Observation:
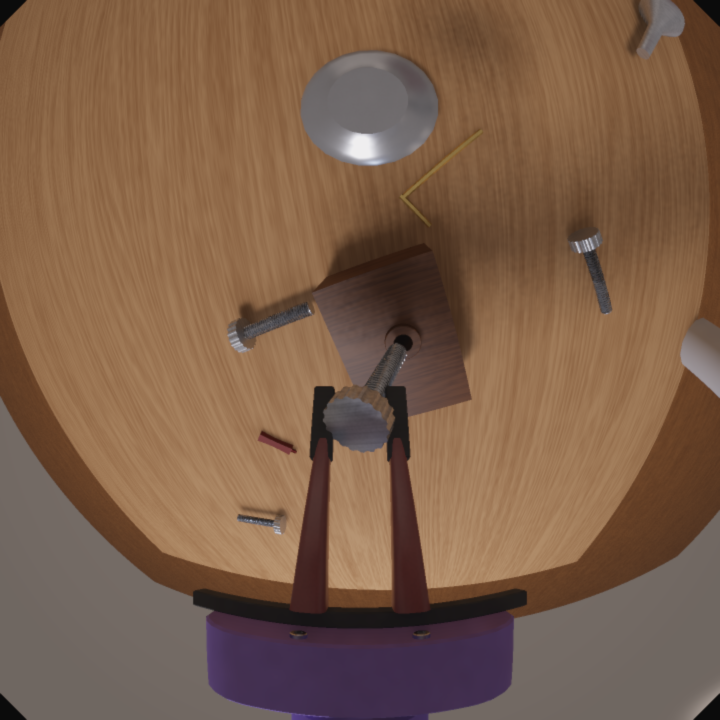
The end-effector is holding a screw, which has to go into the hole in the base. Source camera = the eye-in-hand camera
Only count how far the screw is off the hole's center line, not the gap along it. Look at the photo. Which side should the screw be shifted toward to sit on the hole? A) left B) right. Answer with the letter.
B
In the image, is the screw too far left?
Yes
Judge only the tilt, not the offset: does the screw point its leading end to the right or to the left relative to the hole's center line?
Right
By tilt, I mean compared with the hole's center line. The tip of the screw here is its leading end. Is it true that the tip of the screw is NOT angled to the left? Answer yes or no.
yes
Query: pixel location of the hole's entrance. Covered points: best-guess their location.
[403, 343]
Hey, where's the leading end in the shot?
[397, 352]
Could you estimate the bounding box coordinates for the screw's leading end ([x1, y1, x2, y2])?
[388, 343, 406, 360]
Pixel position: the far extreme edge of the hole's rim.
[403, 352]
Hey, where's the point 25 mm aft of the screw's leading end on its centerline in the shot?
[383, 376]
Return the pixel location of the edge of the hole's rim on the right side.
[412, 342]
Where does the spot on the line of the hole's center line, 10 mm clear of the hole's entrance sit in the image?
[403, 351]
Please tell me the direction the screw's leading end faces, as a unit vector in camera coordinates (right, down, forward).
[0.34, -0.44, 0.83]
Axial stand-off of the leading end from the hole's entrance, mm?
11.3 mm
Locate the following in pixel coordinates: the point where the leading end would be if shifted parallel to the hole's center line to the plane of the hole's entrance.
[396, 342]
